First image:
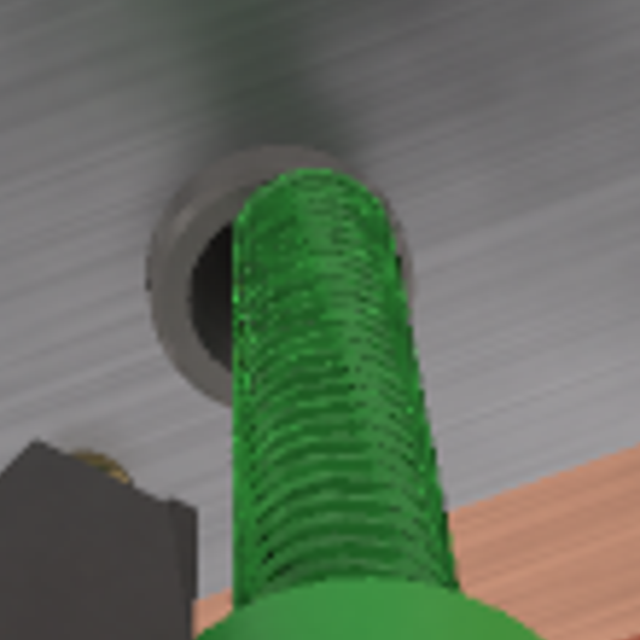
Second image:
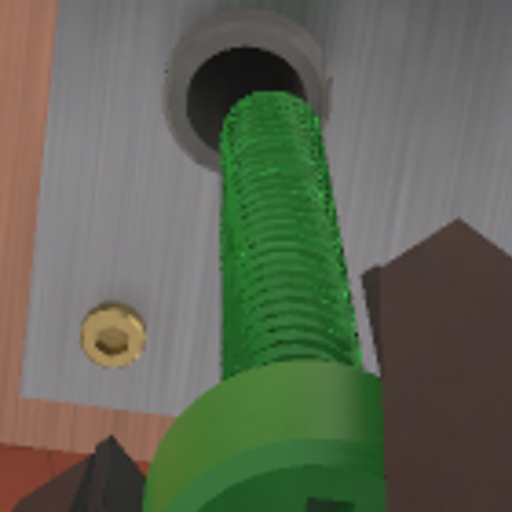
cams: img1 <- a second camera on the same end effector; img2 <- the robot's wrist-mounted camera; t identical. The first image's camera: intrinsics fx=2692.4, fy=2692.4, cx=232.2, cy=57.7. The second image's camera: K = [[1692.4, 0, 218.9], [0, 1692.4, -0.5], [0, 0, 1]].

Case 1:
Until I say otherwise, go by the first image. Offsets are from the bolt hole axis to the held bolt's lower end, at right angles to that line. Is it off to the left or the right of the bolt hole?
right

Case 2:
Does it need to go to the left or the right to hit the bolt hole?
left
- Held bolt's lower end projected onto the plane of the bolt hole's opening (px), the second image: [271, 134]
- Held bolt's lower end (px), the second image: [271, 136]

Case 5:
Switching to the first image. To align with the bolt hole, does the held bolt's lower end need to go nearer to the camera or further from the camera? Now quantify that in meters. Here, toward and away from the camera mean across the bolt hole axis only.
0.0018 m further

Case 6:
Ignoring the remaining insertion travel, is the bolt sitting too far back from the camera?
No.
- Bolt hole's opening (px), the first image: [283, 296]
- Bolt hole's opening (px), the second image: [246, 103]
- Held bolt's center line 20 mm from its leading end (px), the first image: [333, 461]

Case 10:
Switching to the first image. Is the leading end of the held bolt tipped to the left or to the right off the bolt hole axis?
Right

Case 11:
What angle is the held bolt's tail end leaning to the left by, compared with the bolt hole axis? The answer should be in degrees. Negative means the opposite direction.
4
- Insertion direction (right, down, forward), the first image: [-0.07, -0.26, 0.96]
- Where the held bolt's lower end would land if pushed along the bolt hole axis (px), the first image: [312, 239]
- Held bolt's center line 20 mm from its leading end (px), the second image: [284, 279]
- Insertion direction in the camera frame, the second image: [0.03, -0.31, 0.95]
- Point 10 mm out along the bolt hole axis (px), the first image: [309, 399]
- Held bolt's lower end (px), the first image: [313, 242]

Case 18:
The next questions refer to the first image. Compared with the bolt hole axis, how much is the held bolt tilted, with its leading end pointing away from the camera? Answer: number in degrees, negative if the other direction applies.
1
